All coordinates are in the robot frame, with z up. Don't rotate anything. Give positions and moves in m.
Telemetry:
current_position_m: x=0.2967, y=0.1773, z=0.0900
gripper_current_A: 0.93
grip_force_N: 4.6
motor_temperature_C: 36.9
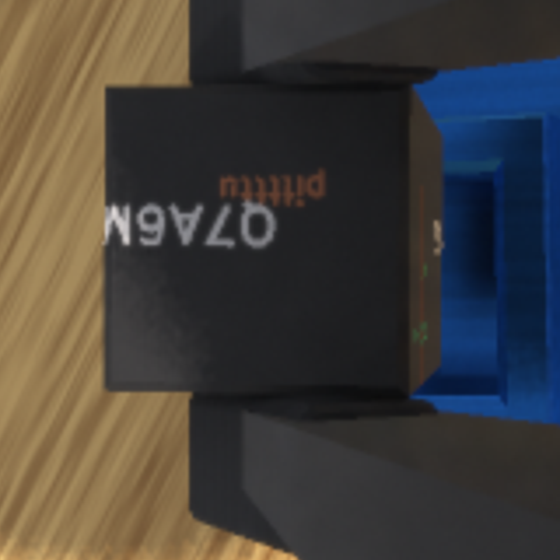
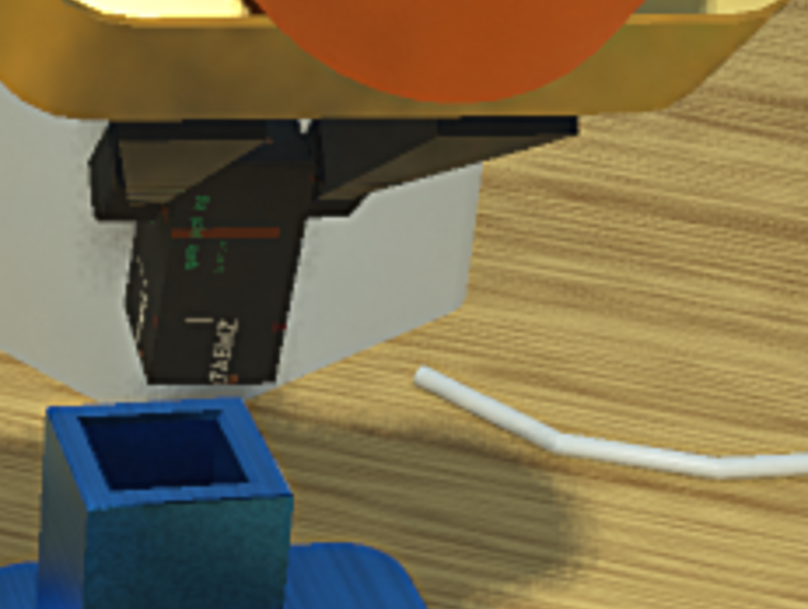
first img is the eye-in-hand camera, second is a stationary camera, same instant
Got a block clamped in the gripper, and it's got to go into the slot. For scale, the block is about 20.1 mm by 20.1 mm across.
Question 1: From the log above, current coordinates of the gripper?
x=0.2967, y=0.1773, z=0.0900
